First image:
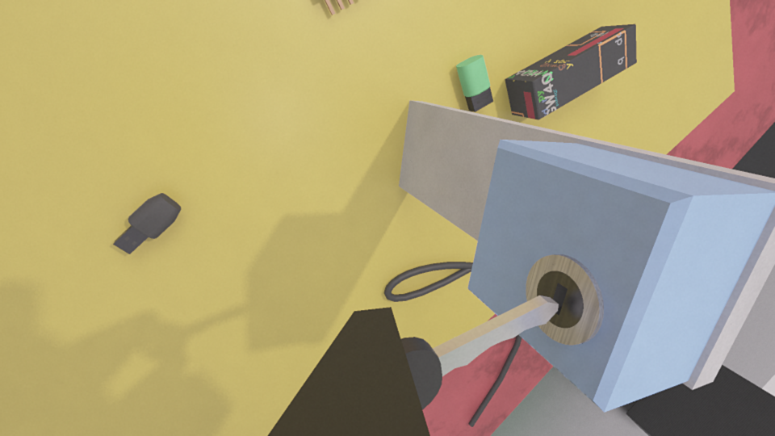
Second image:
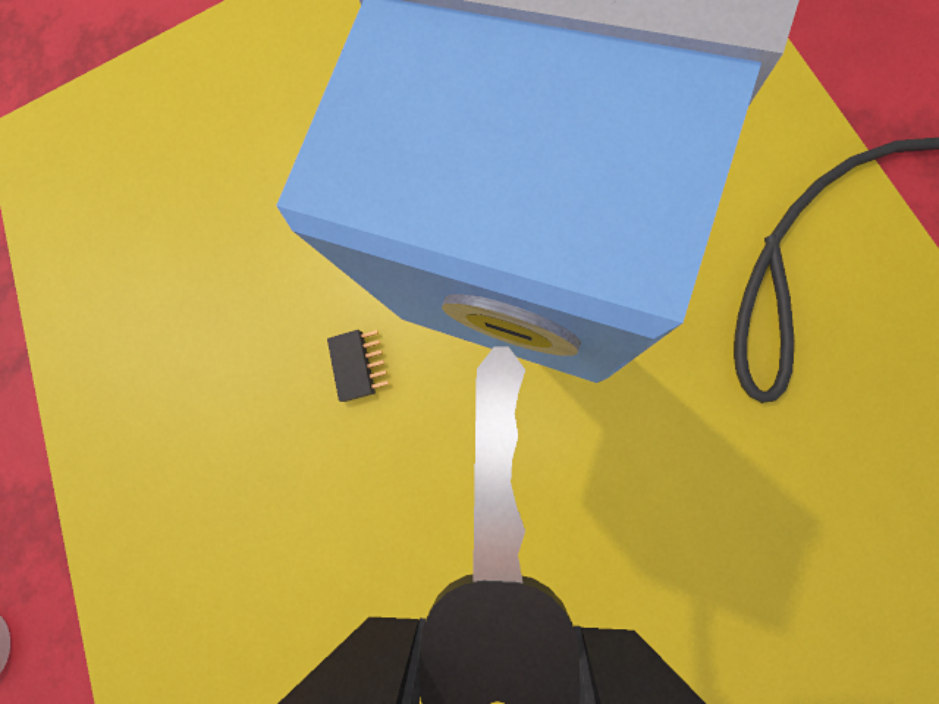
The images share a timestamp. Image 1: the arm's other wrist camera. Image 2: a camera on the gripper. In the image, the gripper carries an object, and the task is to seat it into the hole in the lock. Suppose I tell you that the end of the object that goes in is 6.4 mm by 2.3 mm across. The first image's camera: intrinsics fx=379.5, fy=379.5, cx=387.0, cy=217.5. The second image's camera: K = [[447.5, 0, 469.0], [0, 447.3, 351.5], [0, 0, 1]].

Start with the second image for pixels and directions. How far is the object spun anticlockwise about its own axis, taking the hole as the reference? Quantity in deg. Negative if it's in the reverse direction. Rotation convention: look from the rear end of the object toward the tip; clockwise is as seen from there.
-5
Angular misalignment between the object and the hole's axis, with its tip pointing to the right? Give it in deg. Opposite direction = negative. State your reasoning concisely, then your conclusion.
Tip at [501, 348]
30 mm back along its center line: [499, 589]
If it were straight, that would be at [423, 571]
The difference has a component of 76.9 px to the right
At about 8.12 px/mm, that's 76.9 / 8.12 = 9.5 mm
Its rear end leans asin(9.5 / 30) = 18° that way, so its tip points to the left
Answer: -18
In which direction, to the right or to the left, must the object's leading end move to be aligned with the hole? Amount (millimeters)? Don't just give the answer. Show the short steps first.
Tip at [501, 348], hole at [508, 331]
Gap along the axis ≈ 2.7 mm
Pushed straight in, it lands at [507, 329]
Its miss has a component of 1.1 px to the left
Scale that way ≈ 7.4 px/mm
Offset = 1.1 / 7.4 = 0.1 mm
Answer: Right, 0.1 mm
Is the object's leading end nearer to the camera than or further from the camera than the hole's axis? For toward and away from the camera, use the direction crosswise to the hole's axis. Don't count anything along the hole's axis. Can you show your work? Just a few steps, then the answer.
The second image: tip at [501, 348], hole at [508, 331]
The first image: tip at [553, 304], hole at [558, 299]
Let g be the gap along the axis, d the offset away from the second image's camera, and s the offset to the right in the second image
s ≈ -0.2 mm
In the second image it looks 2.4 mm out along the axis: 0.98 g + 0.18 d = 2.4
In the first image it looks 0.8 mm across the axis (down is positive): -0.74 d + 0.67 s = 0.8
Solving: g = 2.7 mm, d = -1.3 mm
Answer: Nearer
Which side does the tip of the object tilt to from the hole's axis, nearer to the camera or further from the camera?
Further
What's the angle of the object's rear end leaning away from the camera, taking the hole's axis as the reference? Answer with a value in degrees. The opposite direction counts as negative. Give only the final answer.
-2
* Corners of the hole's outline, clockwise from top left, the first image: [558, 282], [567, 289], [559, 315], [550, 308]
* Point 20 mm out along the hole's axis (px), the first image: [484, 312]
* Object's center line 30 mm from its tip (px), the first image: [431, 366]
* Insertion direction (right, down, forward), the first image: [0.91, -0.04, 0.41]
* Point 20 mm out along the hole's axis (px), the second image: [459, 472]
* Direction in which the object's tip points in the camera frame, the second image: [0.02, -0.99, 0.16]
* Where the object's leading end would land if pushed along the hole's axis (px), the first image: [563, 302]
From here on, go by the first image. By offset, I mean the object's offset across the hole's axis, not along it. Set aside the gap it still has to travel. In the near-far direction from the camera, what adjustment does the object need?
Move it farther from the camera.
